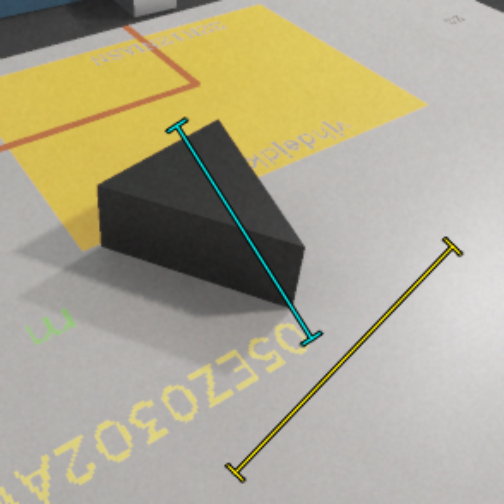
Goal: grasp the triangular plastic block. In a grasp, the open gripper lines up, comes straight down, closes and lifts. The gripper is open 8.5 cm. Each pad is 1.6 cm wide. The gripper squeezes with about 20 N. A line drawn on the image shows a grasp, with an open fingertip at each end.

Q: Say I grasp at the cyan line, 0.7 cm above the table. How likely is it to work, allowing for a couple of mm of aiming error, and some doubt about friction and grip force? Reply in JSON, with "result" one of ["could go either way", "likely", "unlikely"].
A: {"result": "likely"}
